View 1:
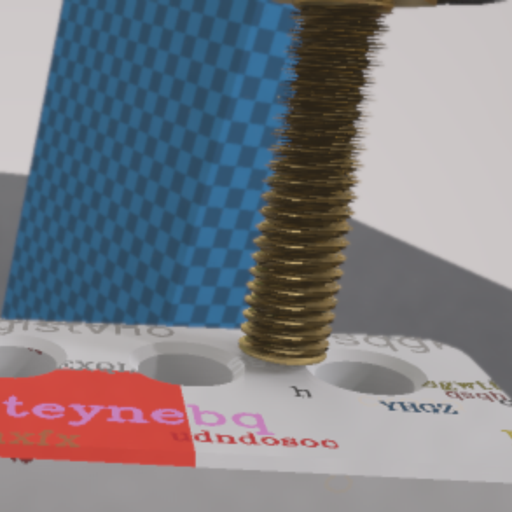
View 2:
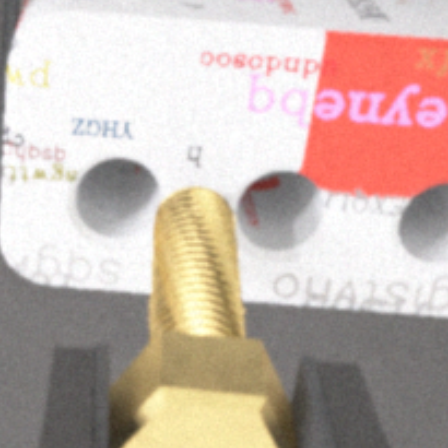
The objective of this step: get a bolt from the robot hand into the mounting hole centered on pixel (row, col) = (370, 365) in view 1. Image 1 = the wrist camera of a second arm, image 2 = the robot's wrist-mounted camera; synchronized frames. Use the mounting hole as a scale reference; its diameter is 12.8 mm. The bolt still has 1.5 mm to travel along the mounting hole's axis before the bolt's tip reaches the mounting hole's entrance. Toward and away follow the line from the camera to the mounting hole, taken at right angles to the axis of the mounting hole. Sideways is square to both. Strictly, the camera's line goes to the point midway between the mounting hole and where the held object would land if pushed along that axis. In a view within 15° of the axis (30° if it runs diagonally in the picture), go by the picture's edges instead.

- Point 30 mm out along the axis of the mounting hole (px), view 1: [414, 137]
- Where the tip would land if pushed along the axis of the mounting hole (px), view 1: [279, 363]

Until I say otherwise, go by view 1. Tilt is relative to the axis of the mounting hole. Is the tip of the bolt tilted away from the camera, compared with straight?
No

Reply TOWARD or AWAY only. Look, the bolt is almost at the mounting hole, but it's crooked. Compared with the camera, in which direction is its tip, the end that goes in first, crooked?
TOWARD
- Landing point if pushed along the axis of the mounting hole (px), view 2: [193, 216]

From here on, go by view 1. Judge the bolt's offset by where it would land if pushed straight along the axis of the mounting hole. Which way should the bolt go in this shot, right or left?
It should go right.

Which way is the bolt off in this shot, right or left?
It's off to the left.
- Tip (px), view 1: [281, 353]
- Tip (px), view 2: [193, 220]
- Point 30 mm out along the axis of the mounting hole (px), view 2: [120, 295]

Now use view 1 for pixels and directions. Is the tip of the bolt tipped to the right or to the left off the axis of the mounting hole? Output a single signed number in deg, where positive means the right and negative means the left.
0
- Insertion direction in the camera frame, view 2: [0.06, -0.50, 0.87]
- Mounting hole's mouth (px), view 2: [118, 202]

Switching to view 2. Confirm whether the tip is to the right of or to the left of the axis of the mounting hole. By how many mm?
10.6 mm right
